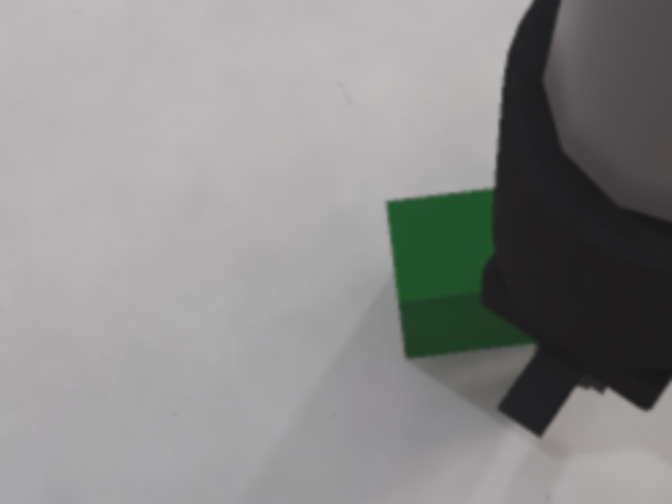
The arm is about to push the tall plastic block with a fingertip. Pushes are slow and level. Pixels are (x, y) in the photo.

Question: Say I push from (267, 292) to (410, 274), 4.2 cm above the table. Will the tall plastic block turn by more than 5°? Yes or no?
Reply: No
